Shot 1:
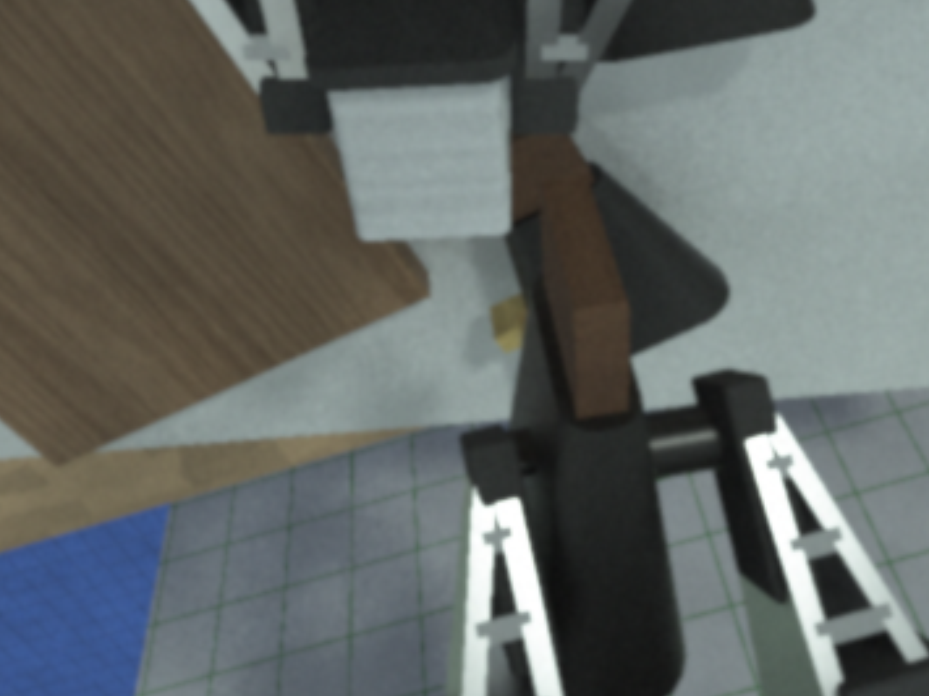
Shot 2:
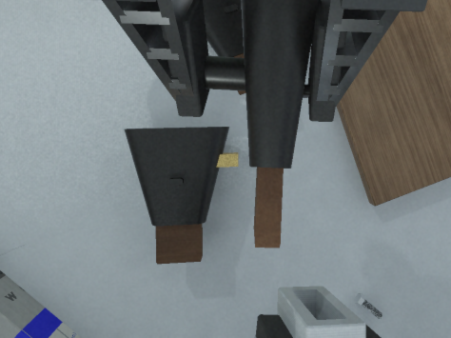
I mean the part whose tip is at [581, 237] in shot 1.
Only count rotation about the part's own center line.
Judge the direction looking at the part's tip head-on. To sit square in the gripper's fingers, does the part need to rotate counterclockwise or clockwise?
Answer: Counterclockwise

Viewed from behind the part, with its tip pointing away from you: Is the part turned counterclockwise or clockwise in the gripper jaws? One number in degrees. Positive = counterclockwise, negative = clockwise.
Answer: 5
